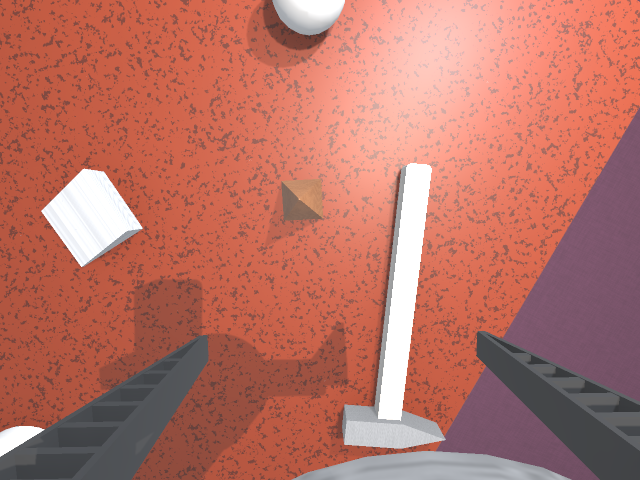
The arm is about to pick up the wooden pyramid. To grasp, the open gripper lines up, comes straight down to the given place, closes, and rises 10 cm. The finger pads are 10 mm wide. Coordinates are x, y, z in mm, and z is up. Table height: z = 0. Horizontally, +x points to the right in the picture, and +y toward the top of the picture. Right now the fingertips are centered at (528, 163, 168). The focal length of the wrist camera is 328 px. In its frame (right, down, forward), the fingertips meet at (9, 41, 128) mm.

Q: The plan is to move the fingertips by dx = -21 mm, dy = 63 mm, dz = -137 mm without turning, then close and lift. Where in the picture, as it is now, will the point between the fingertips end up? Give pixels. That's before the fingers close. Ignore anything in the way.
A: (302, 193)

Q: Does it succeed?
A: Yes.
